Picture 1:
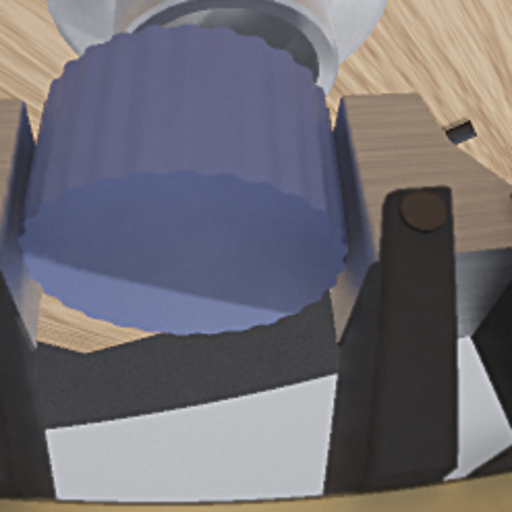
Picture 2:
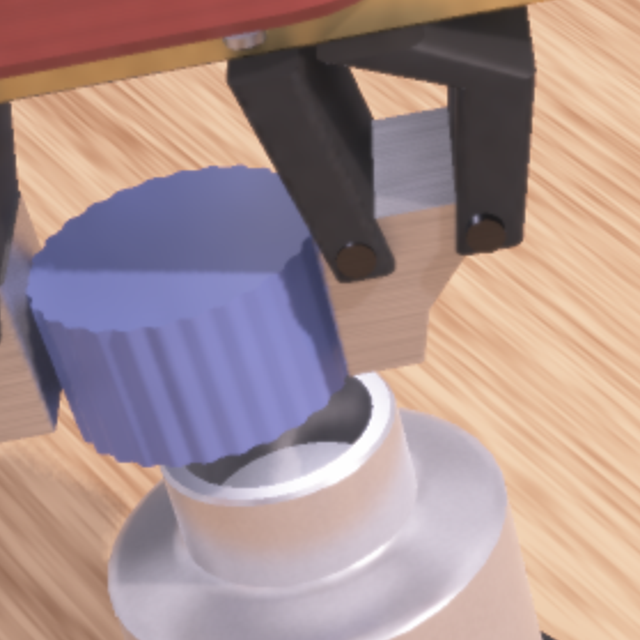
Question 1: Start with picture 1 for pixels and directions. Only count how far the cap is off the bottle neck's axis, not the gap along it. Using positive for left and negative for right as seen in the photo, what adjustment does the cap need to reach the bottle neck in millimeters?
-5 mm
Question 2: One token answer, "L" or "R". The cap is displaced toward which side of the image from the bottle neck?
L
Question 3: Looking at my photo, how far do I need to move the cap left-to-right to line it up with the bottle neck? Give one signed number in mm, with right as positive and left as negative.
+5 mm
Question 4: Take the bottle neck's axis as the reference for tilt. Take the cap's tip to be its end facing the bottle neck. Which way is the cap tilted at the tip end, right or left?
Right
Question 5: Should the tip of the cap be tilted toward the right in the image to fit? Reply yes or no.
no
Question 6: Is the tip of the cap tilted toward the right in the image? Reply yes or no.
yes
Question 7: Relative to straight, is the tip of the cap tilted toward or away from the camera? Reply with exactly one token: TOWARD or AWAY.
AWAY
